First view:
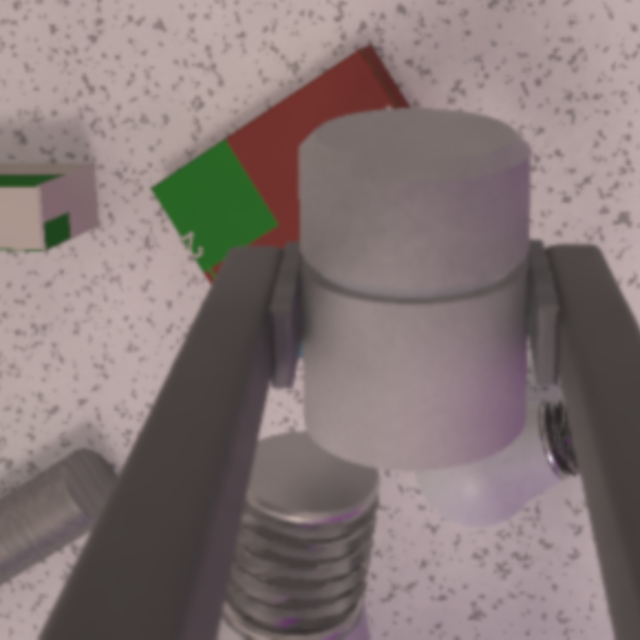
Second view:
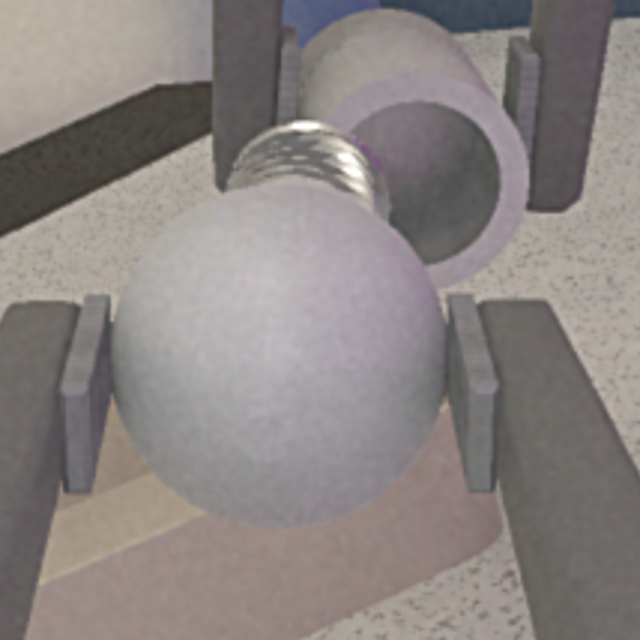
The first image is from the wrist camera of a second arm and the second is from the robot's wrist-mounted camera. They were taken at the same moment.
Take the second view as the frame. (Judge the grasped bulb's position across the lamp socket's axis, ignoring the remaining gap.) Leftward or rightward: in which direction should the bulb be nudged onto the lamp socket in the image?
Rightward
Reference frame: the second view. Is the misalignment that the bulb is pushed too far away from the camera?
No
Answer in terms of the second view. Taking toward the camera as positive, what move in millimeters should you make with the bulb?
-4.8 mm
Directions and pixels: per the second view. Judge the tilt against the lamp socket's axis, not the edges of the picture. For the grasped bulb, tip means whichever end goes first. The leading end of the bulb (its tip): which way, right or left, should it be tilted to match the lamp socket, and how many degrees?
Left, 9°
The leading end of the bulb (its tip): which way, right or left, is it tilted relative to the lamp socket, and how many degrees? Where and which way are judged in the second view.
Right, 9°
